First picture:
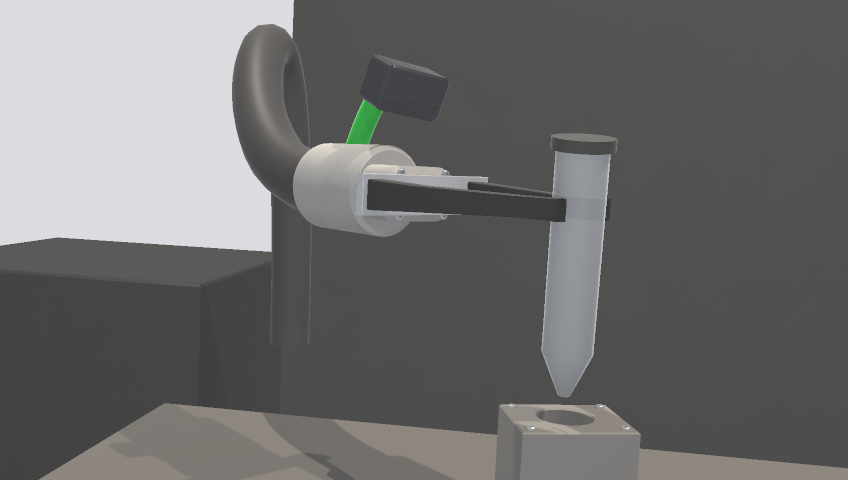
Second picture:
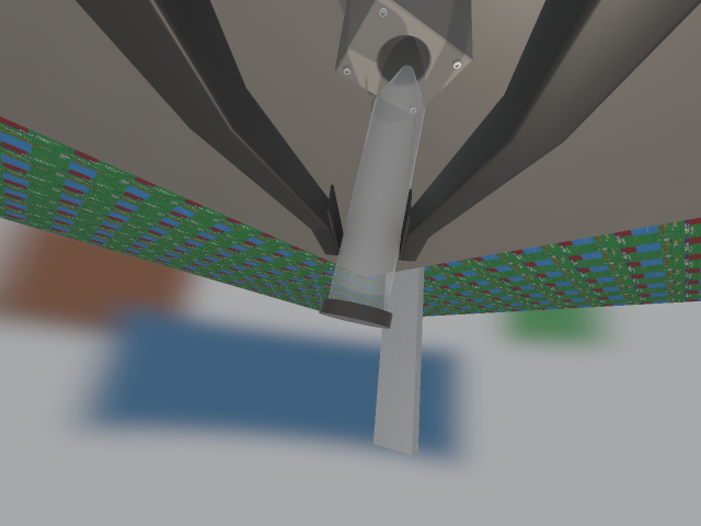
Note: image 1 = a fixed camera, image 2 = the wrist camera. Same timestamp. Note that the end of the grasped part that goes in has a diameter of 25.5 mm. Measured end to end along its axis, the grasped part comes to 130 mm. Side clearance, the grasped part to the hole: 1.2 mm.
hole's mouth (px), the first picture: (565, 416)
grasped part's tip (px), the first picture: (563, 394)
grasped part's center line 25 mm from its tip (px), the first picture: (567, 348)
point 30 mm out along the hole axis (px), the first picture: (568, 357)
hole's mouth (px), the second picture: (403, 63)
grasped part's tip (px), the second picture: (407, 70)
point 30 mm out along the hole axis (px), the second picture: (399, 105)
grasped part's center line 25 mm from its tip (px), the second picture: (398, 111)
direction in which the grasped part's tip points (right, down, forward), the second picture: [0.21, -0.95, 0.23]
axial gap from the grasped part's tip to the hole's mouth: 9.9 mm
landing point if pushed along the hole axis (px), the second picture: (408, 57)
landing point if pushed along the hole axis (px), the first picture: (562, 413)
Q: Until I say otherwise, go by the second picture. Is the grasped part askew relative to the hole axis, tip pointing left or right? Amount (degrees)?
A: 7 degrees right
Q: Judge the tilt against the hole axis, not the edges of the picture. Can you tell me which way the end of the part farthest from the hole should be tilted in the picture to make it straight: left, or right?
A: Right
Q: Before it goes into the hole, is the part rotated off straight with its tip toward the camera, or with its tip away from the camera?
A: It's rotated with its tip toward the camera.
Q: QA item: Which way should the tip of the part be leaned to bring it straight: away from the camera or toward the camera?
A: The tip should be leaned 6° away from the camera.
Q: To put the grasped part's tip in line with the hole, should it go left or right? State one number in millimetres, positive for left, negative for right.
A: +2.4
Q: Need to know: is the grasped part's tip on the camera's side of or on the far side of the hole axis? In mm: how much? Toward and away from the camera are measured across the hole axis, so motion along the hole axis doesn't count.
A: 3.4 mm to the camera's side
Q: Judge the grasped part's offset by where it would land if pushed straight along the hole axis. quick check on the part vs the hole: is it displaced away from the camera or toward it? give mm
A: toward the camera, 3.4 mm
